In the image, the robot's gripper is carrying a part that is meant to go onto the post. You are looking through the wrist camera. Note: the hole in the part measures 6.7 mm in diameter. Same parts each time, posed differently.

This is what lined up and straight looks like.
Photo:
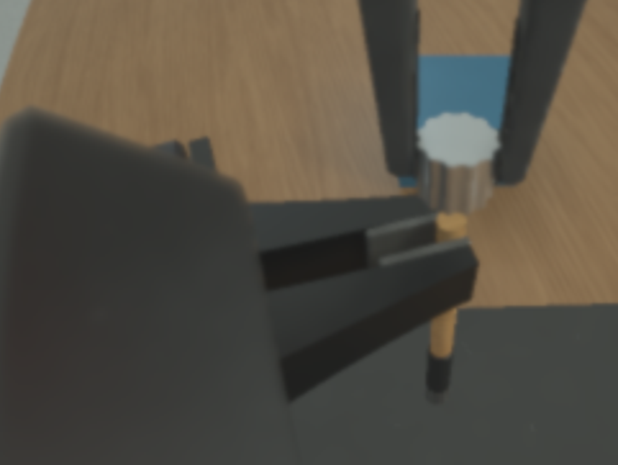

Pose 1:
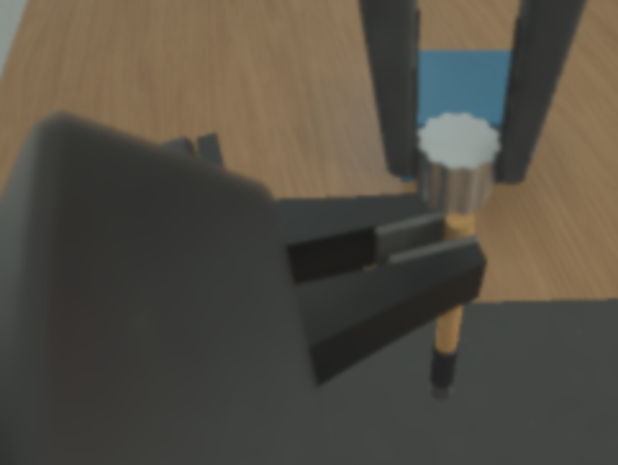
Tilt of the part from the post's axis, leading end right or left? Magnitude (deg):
1 deg left

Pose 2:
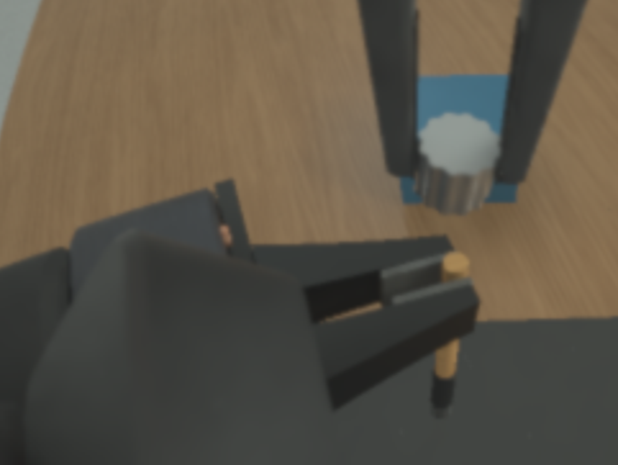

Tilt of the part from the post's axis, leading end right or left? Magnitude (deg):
5 deg left

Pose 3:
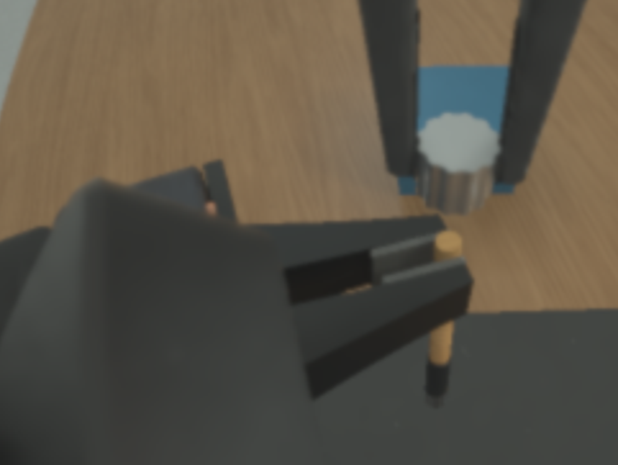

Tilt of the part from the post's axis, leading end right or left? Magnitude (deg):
2 deg left

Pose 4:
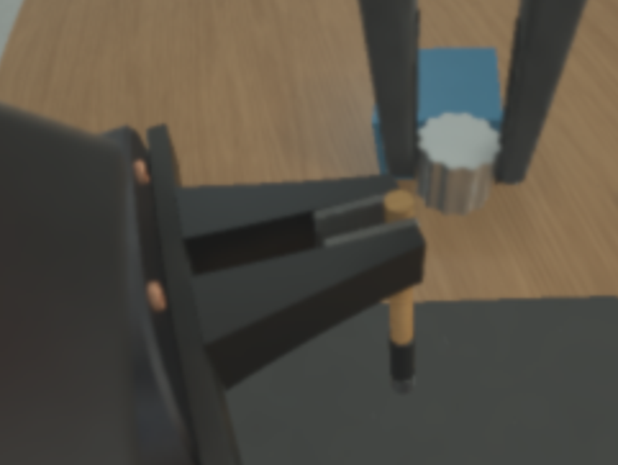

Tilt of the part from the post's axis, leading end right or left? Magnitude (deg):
3 deg left

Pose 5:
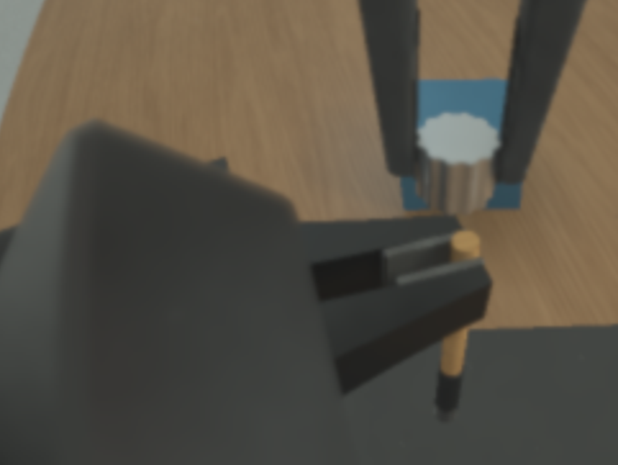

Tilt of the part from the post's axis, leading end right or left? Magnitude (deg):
0 deg
